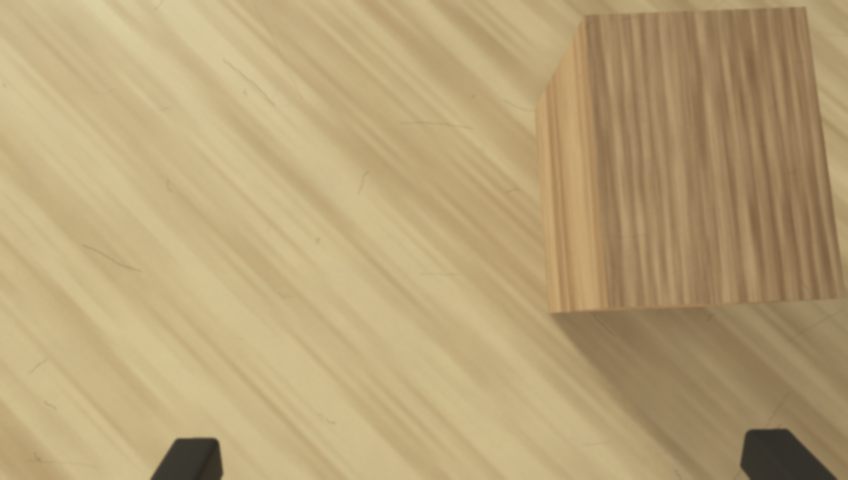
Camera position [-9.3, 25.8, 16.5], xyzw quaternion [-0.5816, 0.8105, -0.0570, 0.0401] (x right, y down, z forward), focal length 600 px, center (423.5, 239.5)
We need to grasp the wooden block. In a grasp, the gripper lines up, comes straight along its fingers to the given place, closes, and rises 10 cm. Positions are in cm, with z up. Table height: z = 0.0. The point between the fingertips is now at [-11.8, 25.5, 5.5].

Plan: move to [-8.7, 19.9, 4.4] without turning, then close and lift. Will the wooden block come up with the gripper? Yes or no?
Yes

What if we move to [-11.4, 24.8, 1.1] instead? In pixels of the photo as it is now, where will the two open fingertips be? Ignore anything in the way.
[303, 393] and [668, 387]
